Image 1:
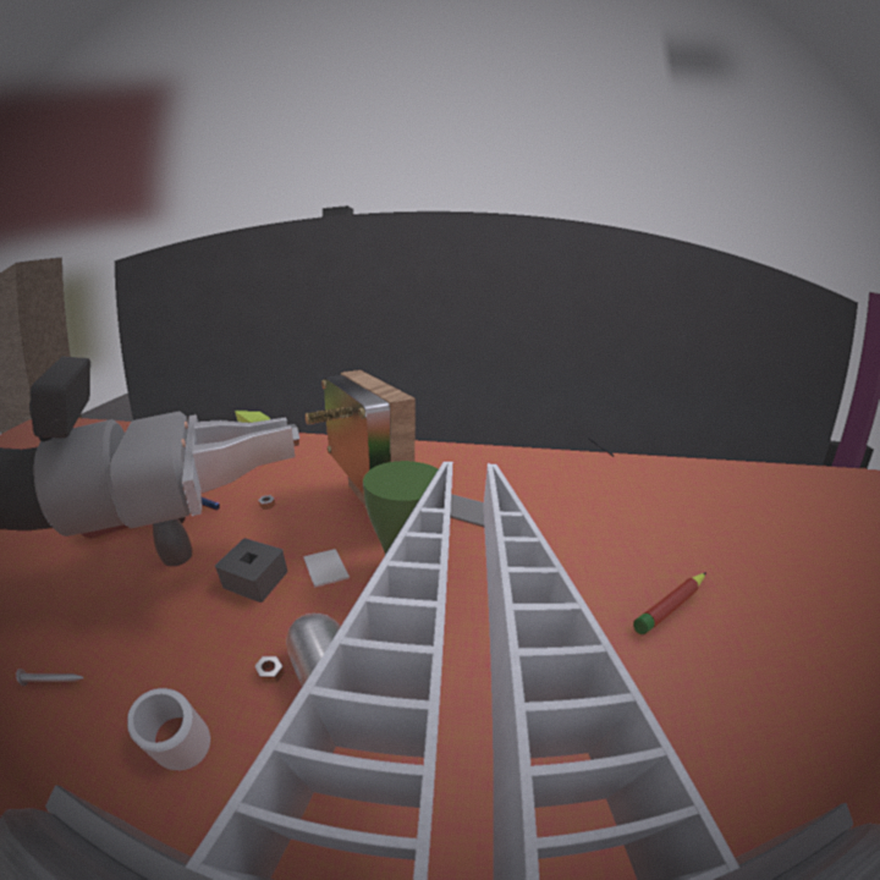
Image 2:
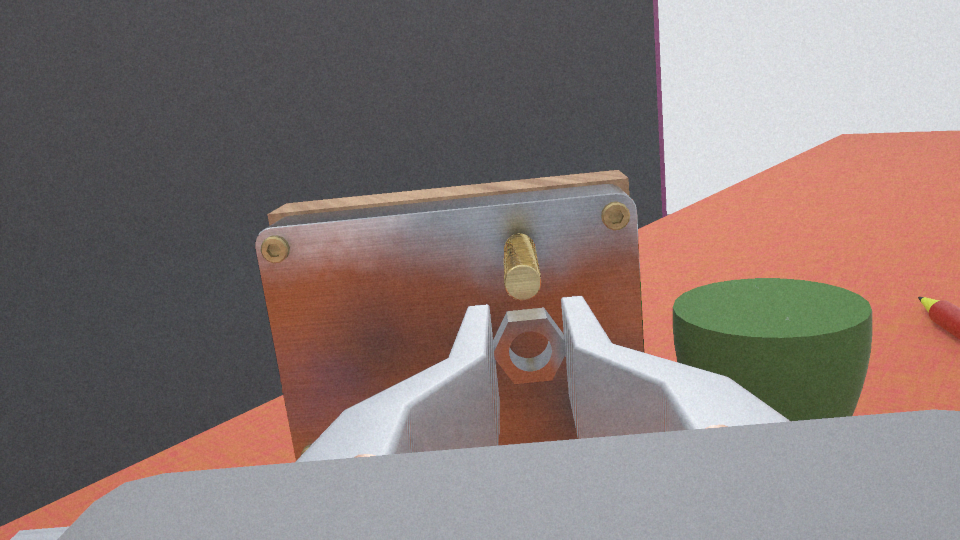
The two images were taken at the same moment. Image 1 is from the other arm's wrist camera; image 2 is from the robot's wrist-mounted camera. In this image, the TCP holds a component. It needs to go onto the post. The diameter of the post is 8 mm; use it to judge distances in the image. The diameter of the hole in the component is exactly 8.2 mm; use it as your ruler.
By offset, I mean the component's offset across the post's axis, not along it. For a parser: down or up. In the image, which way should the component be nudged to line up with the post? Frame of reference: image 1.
up
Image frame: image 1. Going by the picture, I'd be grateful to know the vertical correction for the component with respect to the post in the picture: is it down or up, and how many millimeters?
Up, 9.0 mm
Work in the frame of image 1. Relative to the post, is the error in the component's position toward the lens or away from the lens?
Away from the lens
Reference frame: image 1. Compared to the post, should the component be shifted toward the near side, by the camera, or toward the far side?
Toward the near side, 3.3 mm.
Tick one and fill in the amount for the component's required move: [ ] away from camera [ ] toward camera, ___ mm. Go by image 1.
Toward camera, 3.3 mm
